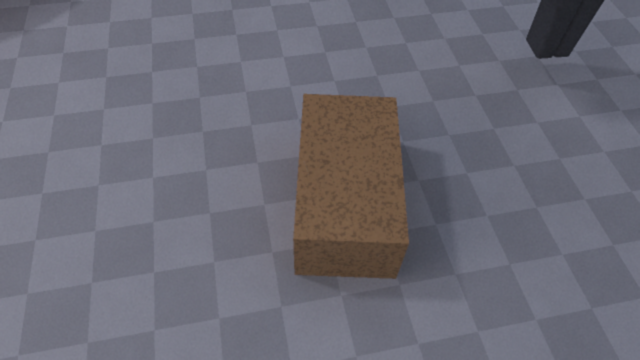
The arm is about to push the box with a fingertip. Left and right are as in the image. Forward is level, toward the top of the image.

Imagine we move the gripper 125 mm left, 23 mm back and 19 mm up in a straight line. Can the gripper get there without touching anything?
Yes
